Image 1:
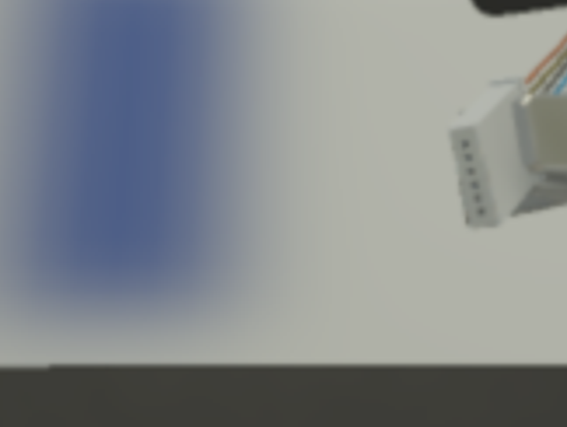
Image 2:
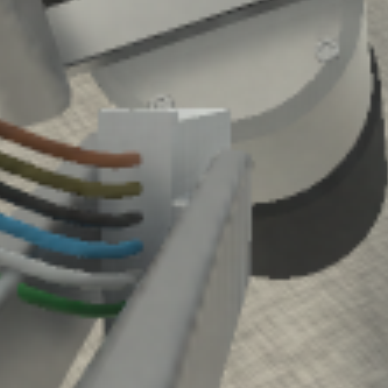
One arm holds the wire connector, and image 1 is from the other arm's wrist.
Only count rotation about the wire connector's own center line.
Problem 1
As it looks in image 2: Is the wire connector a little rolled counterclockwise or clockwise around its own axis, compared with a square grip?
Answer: counterclockwise

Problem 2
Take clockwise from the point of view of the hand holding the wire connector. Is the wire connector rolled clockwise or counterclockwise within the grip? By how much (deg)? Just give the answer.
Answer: 6° counterclockwise

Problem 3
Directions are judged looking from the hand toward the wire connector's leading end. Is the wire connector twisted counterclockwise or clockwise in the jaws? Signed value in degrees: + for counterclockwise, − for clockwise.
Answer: 6

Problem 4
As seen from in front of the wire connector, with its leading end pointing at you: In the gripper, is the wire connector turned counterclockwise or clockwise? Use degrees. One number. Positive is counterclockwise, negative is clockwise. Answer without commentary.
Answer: -6
